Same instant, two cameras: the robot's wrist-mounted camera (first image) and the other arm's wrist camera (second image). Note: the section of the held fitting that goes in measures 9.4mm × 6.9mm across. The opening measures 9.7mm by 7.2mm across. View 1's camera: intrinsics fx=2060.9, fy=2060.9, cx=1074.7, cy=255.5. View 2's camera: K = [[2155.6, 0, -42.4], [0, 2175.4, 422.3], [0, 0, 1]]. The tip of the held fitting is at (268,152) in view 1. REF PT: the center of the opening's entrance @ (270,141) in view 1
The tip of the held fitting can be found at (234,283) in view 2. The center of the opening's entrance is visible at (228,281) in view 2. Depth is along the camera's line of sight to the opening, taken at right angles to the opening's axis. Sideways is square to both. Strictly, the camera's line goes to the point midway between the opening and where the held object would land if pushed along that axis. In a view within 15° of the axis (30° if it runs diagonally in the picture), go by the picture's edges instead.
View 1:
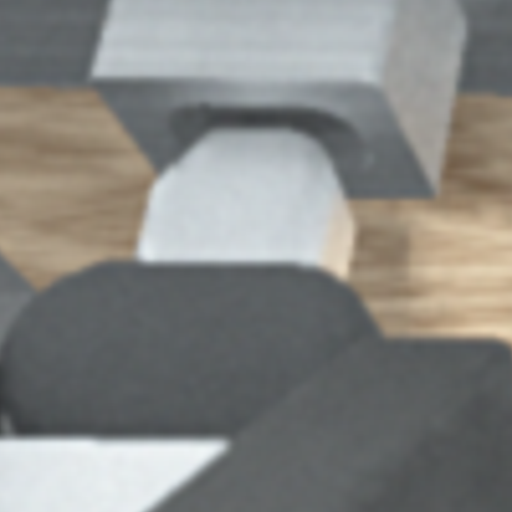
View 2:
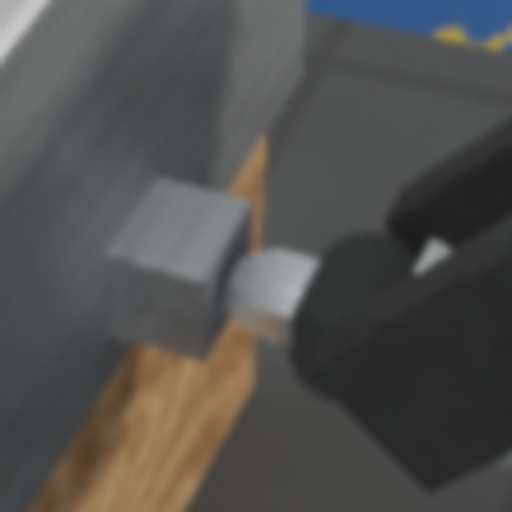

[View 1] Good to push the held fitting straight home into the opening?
Yes. It's lined up and straight, so guide it straight in.

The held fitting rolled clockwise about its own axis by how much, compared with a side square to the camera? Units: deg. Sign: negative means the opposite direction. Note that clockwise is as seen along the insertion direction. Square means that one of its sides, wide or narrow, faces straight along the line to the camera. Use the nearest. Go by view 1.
-24
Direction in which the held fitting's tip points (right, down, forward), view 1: [0.01, -0.88, 0.47]
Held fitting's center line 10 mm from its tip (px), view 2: (323,307)
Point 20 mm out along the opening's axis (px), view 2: (408,329)
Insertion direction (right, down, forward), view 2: [-0.90, -0.27, 0.35]
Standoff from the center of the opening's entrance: 1 mm
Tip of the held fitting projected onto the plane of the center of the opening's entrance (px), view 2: (228,281)
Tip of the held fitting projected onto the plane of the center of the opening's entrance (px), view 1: (270,141)
